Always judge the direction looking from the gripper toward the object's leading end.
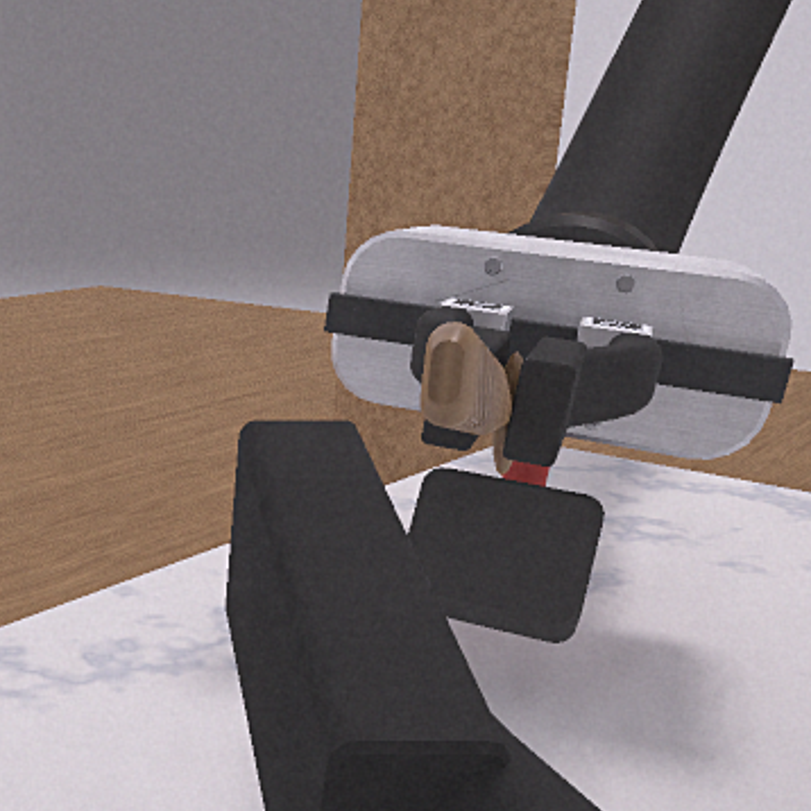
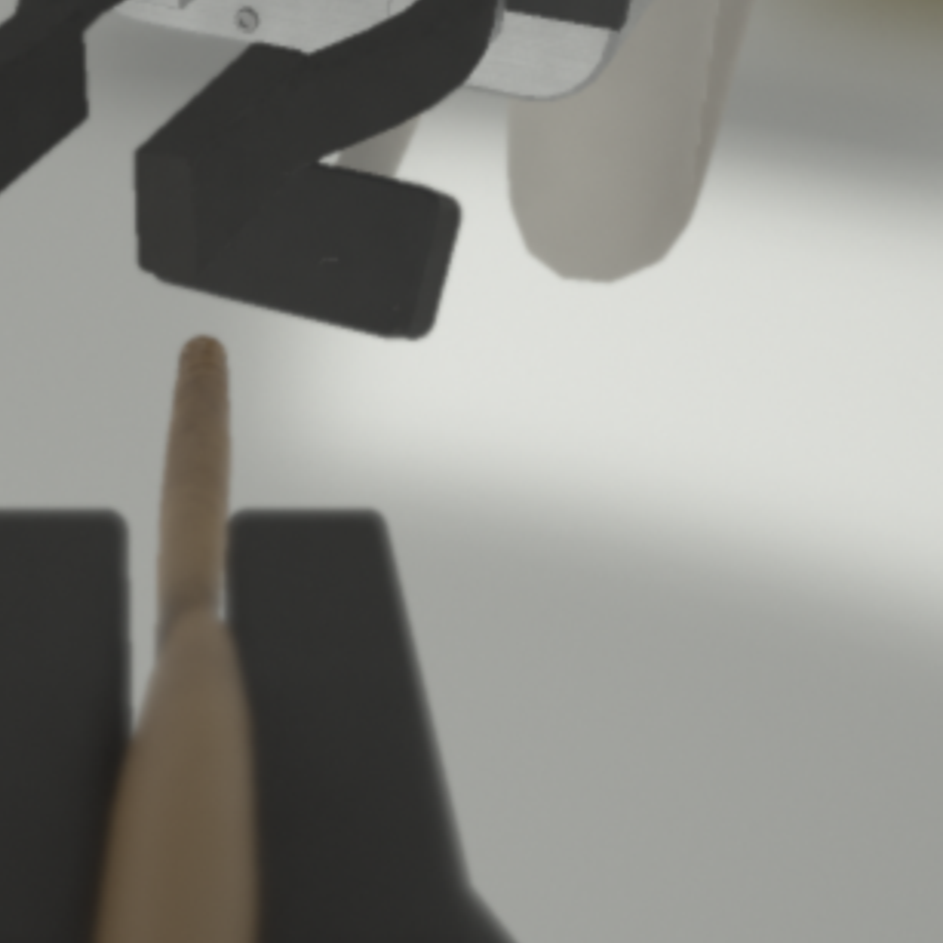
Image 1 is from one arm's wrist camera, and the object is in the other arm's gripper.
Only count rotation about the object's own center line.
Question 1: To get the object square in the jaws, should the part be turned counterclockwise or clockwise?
Counterclockwise

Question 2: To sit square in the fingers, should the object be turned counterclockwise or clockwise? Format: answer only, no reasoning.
Counterclockwise

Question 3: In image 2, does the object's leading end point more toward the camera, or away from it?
Away
